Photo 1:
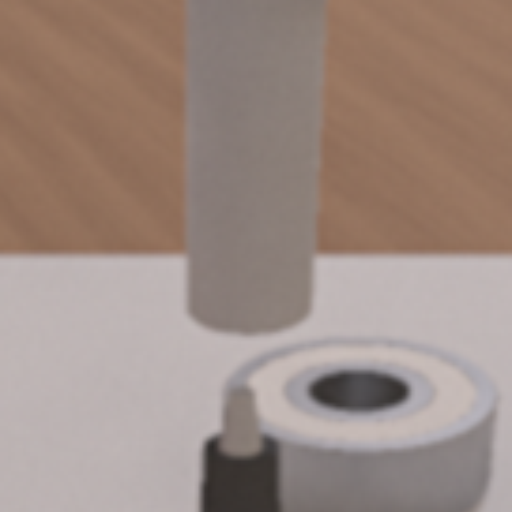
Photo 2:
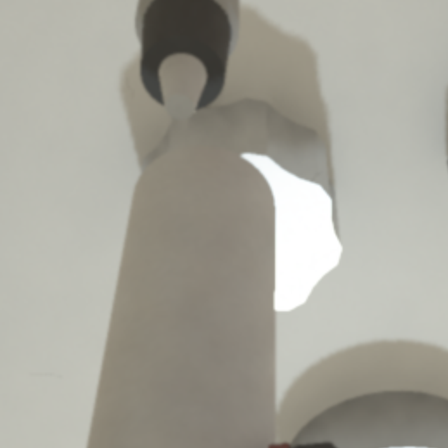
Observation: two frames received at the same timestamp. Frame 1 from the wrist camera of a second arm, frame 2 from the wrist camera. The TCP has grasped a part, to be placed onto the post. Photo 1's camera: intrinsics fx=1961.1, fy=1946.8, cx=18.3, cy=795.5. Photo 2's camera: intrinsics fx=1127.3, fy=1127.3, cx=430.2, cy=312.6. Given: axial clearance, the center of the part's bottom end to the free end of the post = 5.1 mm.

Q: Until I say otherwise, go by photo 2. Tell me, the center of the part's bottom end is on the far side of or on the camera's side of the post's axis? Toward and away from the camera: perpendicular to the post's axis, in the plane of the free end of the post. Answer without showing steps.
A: Far side
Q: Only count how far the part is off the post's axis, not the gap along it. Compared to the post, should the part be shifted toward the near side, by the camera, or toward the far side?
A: Toward the near side, 5.9 mm.
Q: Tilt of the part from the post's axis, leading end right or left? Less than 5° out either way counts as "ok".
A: ok
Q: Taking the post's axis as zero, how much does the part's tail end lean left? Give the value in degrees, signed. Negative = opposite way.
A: 1
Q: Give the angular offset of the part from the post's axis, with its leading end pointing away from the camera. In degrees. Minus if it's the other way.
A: 1
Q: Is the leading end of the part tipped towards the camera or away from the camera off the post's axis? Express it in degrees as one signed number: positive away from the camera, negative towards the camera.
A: 1
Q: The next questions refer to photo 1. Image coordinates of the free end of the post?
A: (241, 391)
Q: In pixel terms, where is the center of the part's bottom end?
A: (249, 310)
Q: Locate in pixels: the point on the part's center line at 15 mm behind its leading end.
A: (252, 149)
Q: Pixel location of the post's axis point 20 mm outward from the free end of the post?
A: (244, 173)
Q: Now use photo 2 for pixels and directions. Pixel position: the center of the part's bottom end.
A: (205, 205)
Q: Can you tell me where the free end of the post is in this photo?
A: (179, 107)
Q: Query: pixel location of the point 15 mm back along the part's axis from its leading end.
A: (194, 320)
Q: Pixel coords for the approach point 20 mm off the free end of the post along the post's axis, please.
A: (165, 255)
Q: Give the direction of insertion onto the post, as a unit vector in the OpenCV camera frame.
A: [-0.12, -0.64, 0.76]
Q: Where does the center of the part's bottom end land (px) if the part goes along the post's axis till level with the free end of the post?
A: (207, 171)
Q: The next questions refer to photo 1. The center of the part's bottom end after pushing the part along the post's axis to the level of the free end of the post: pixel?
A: (248, 362)
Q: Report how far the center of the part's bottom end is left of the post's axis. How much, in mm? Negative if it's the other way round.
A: -0.6
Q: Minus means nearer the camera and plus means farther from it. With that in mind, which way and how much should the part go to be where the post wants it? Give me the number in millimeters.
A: -6.4 mm
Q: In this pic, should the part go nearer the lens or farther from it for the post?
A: Nearer
